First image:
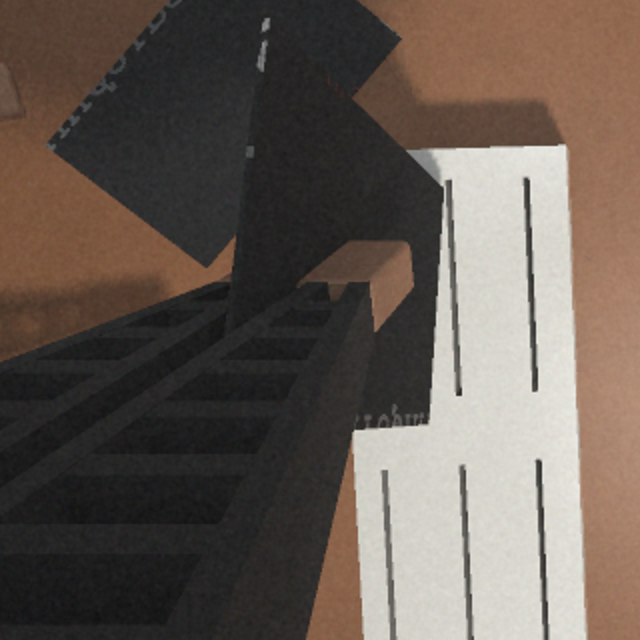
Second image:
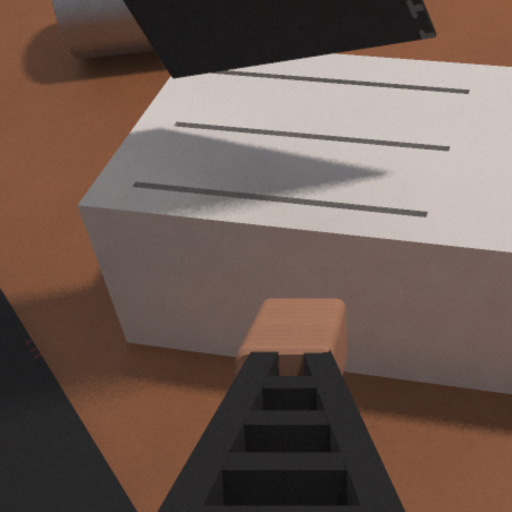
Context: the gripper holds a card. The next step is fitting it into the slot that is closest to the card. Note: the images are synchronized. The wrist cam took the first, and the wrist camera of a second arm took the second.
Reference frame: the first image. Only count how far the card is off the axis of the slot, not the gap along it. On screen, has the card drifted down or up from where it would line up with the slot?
Down
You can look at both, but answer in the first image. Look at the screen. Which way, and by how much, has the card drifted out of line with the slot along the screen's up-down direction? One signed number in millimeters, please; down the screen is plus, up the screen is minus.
+0.8 mm
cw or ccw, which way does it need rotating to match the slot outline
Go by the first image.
ccw
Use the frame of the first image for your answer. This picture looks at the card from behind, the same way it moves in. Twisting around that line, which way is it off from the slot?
Clockwise.
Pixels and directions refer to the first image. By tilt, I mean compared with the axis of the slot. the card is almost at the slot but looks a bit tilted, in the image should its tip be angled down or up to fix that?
its tip should be angled up.
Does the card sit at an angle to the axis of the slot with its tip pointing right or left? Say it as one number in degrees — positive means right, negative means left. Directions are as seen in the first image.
6
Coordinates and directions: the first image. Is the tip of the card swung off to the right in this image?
Yes.
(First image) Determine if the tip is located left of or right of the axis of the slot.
Left
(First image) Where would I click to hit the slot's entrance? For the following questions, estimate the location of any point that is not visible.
(453, 288)
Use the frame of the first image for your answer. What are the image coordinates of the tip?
(435, 302)
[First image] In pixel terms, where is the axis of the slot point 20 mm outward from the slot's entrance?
(439, 300)
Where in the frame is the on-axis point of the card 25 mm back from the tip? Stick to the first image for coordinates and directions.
(399, 286)
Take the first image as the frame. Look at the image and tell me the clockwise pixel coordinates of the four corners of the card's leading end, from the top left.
(440, 194), (444, 194), (429, 418), (425, 418)
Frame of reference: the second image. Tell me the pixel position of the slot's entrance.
(308, 136)
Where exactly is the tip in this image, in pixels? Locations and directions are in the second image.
(297, 58)
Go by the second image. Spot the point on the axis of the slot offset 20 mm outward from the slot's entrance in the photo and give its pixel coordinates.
(294, 43)
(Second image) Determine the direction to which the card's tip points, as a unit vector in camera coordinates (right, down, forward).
[0.34, 0.67, 0.66]
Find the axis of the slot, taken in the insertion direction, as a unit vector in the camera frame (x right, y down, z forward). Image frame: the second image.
[0.05, 0.73, 0.68]
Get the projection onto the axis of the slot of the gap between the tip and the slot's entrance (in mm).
17.8
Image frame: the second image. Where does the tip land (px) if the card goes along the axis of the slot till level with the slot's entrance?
(310, 140)
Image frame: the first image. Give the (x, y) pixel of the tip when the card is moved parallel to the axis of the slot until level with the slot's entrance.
(448, 291)
